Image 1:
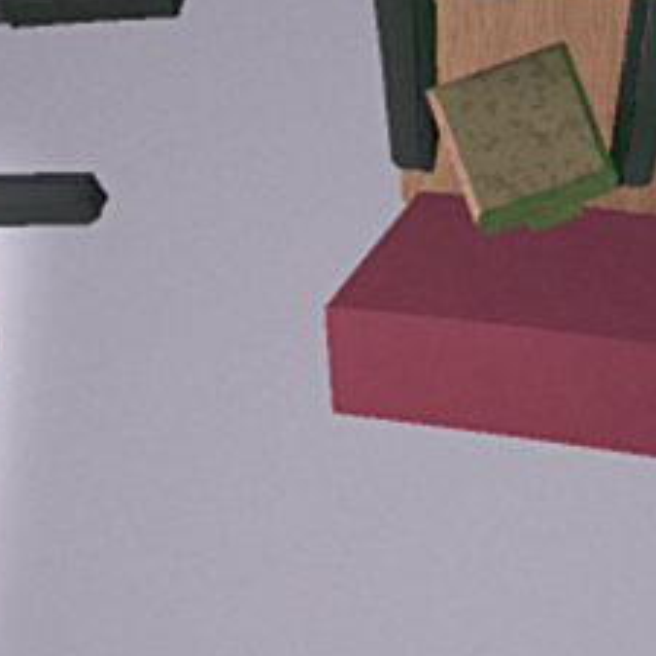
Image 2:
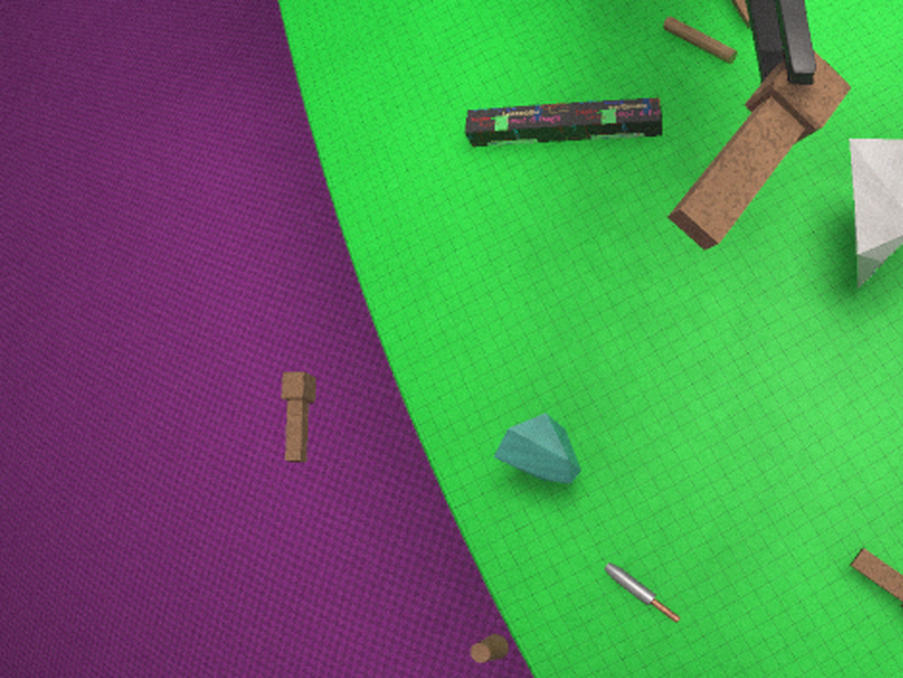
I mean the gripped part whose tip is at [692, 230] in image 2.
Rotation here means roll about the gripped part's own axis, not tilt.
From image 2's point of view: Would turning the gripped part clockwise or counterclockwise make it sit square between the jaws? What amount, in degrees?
24° counterclockwise
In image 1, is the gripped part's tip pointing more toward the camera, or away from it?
away
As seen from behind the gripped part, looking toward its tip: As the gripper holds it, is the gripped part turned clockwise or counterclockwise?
counterclockwise
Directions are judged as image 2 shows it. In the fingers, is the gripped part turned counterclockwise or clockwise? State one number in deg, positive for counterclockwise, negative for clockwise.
-24
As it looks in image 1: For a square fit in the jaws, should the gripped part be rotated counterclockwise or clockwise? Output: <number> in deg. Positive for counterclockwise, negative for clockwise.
-24
